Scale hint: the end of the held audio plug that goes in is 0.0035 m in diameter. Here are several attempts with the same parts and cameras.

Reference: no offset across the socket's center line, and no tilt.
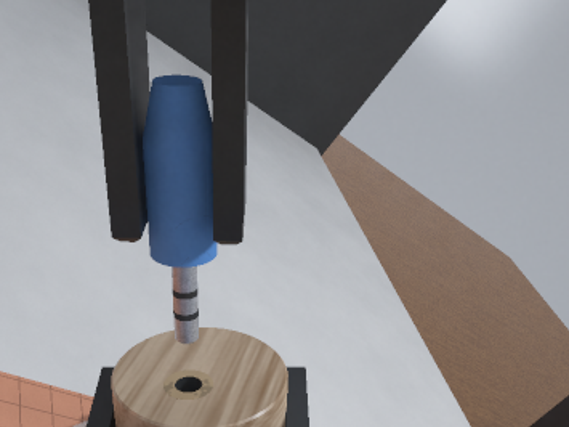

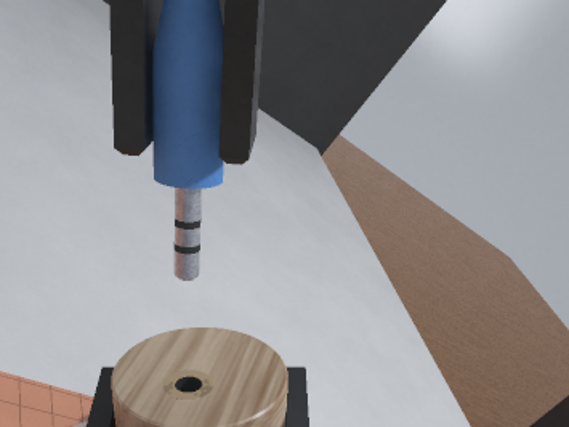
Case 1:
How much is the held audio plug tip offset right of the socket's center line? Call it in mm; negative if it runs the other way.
0.3
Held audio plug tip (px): x=186, y=277

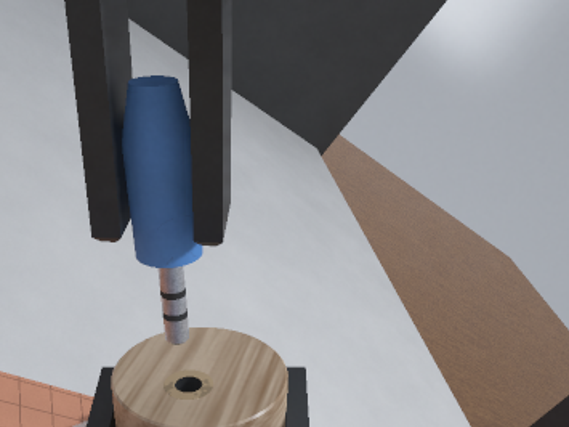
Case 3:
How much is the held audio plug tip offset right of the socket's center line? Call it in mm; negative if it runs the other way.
-1.4
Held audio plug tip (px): x=177, y=340

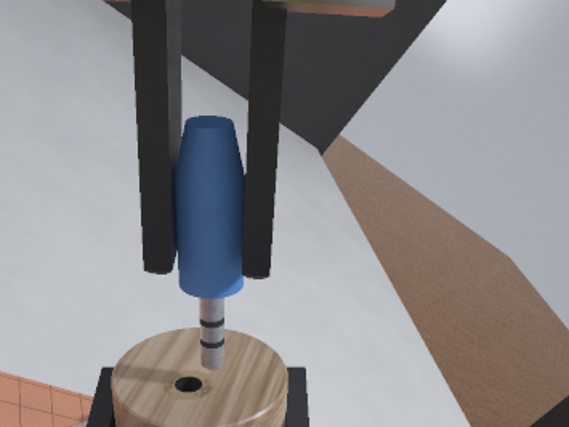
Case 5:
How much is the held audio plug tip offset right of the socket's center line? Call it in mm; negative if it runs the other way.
3.7
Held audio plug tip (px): x=212, y=365
